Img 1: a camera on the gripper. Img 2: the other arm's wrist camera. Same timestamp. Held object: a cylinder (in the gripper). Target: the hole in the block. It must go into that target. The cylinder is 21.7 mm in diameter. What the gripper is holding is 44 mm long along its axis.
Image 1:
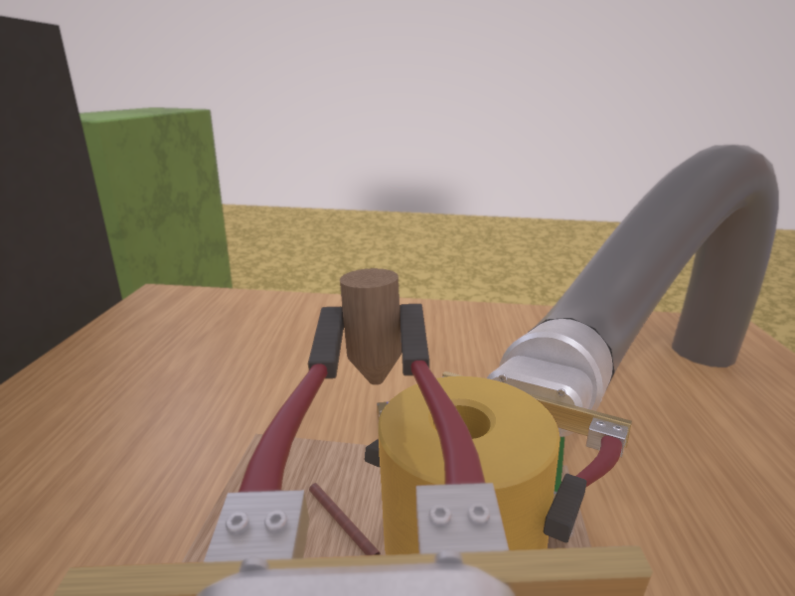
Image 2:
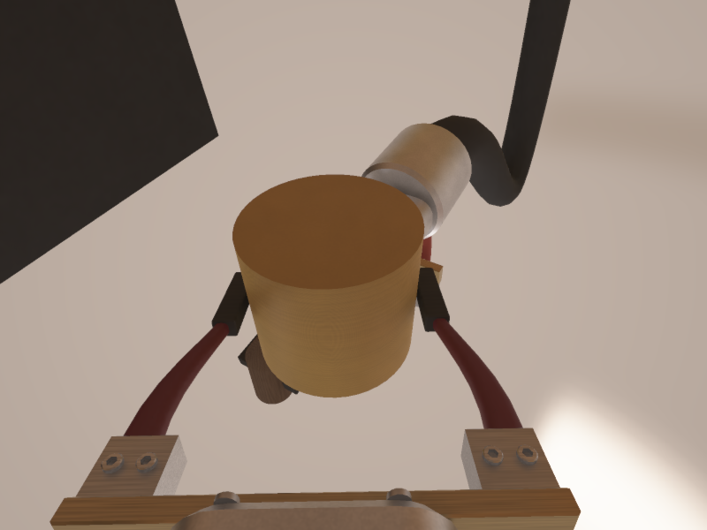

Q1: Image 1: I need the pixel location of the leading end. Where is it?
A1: (376, 381)

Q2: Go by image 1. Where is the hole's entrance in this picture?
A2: (461, 417)

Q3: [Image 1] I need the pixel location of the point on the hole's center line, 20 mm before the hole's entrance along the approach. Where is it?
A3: (462, 373)

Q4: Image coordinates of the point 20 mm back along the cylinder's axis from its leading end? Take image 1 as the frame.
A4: (373, 336)

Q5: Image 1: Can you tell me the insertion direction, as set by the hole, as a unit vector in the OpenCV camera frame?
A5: [0.03, 0.93, 0.37]

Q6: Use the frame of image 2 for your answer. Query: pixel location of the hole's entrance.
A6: (330, 334)

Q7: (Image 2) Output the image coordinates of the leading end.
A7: (262, 337)

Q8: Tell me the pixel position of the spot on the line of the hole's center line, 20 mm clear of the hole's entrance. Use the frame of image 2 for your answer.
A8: (332, 360)

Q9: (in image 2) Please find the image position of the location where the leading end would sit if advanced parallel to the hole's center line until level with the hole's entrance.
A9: (259, 322)

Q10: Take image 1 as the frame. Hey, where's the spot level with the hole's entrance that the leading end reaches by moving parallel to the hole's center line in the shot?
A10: (377, 404)

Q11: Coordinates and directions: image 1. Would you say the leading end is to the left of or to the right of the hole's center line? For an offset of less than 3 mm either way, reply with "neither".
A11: left

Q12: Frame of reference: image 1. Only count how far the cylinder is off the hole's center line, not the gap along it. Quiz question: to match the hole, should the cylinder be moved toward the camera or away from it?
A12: Toward it

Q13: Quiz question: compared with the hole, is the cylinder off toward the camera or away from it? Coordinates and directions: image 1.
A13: Away from it

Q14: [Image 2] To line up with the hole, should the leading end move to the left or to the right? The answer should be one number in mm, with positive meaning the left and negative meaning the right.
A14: -31.5

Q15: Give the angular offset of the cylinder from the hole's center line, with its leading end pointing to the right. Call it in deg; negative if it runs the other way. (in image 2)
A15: 1
